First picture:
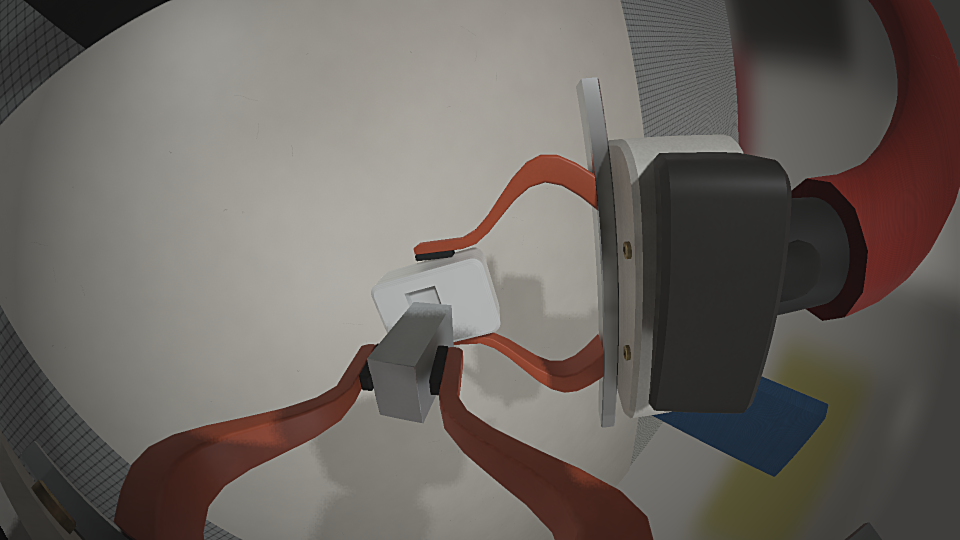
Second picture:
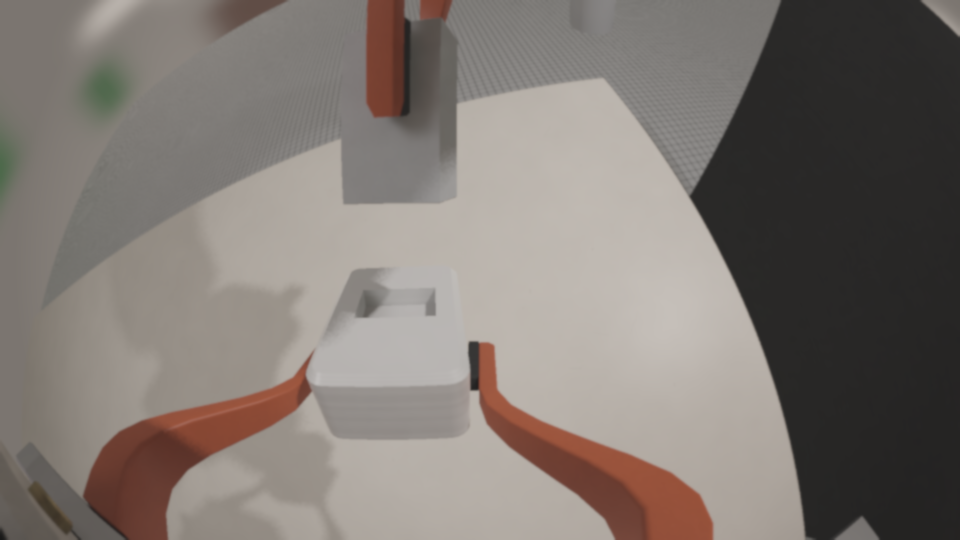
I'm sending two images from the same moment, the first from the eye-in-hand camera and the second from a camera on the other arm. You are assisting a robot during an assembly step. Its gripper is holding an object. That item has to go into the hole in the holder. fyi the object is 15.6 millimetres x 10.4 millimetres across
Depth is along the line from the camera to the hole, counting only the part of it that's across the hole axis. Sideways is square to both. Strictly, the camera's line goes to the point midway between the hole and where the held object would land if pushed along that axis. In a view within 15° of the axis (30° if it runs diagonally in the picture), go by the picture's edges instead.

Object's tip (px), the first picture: (434, 329)
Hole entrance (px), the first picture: (427, 311)
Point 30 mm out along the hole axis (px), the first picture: (409, 358)
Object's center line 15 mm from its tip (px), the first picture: (415, 360)
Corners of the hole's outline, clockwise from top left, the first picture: (404, 293), (434, 285), (450, 328), (420, 335)
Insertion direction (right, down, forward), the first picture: [0.01, -0.29, 0.96]
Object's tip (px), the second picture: (401, 200)
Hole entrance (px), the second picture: (396, 302)
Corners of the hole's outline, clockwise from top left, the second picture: (363, 290), (435, 287), (435, 315), (353, 318)
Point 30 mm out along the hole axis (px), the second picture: (384, 153)
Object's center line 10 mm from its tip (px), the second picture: (400, 137)
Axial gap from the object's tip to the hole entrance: 23 mm
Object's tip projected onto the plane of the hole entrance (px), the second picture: (412, 322)
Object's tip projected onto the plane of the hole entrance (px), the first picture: (444, 296)
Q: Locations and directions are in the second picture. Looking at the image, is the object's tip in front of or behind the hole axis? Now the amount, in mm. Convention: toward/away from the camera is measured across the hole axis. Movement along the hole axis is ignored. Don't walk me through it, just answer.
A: In front, 8 mm
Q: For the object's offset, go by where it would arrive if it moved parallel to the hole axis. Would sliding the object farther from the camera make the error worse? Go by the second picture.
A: No
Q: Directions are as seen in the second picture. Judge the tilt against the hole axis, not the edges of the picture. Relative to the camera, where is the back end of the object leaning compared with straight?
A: Away from the camera
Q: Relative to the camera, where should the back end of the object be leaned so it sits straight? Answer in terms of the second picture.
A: Toward the camera
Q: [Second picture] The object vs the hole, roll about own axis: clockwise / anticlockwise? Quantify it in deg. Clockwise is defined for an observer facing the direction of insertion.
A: Clockwise, 16°
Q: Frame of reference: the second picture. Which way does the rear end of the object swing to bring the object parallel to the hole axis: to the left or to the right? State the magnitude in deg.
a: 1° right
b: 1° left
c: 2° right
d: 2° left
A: d
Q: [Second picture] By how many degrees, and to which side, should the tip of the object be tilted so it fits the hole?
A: 2° to the right
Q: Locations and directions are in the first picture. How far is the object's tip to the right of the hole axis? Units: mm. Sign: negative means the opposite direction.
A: 4
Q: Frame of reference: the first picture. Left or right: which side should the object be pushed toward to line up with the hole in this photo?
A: left
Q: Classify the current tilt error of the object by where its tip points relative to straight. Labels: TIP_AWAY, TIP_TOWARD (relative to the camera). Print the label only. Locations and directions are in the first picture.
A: TIP_TOWARD
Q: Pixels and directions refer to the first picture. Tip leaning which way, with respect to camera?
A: Toward the camera.
